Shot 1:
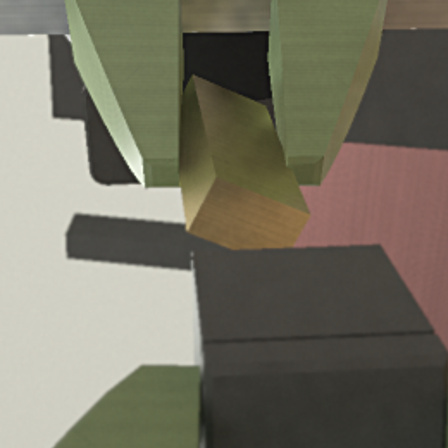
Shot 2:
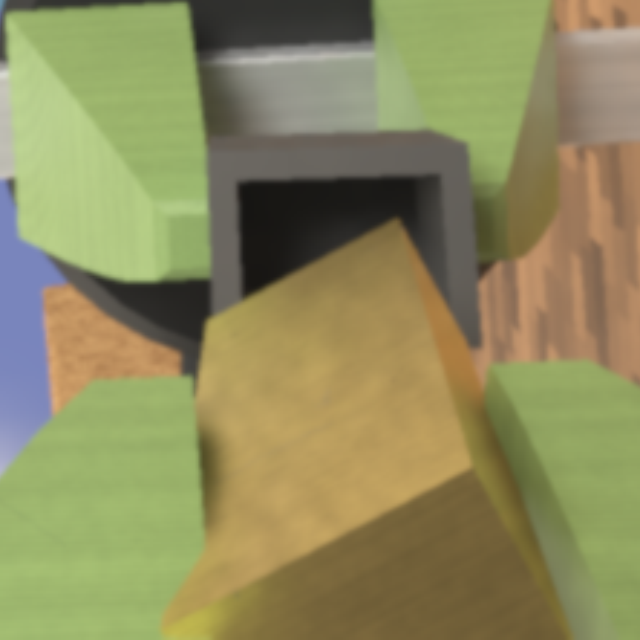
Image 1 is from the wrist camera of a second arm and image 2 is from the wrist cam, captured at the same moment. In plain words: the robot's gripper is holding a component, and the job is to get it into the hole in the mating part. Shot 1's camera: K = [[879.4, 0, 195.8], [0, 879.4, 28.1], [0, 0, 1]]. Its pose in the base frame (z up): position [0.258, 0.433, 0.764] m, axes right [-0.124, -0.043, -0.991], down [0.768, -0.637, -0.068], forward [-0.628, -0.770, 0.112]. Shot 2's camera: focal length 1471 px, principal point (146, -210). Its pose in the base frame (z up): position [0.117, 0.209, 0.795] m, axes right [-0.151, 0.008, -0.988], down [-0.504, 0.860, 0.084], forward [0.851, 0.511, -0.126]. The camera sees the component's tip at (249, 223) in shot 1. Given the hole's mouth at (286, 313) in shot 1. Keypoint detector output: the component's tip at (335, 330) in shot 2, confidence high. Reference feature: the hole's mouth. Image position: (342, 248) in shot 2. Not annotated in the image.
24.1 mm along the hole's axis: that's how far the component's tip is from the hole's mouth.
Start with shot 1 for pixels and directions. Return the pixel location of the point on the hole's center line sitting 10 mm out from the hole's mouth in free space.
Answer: (276, 280)

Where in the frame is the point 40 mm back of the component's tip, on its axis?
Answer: (221, 122)

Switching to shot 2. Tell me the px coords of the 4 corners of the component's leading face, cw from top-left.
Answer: (207, 320), (397, 218), (465, 340), (273, 442)

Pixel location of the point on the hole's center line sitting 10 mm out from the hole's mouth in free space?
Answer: (350, 262)

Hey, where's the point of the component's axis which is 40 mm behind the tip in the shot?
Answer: (363, 590)

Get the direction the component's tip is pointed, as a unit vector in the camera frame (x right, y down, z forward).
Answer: [0.09, 0.03, 1.00]

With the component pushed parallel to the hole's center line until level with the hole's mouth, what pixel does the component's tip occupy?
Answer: (318, 284)

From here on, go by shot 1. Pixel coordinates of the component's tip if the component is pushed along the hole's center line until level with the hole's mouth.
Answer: (268, 291)

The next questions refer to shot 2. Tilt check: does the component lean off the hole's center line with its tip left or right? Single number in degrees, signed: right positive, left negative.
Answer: 2

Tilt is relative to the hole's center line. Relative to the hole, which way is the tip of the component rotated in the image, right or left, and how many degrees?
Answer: Right, 2 degrees

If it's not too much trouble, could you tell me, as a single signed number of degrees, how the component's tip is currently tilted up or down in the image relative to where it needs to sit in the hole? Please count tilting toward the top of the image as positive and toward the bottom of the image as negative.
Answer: +9°

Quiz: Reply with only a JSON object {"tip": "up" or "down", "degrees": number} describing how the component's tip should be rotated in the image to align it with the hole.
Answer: {"tip": "down", "degrees": 9}

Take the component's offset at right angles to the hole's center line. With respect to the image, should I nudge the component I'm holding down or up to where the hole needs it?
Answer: up

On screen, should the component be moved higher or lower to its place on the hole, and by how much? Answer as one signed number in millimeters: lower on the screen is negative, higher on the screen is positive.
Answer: +3.3 mm

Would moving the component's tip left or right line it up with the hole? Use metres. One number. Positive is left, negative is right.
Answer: -0.0023

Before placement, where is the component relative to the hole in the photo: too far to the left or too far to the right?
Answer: It's too far to the left.

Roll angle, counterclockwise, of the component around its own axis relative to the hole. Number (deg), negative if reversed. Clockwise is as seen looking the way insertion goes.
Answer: 27

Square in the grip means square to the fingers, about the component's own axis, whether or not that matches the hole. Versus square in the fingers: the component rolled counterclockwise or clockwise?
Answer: Counterclockwise
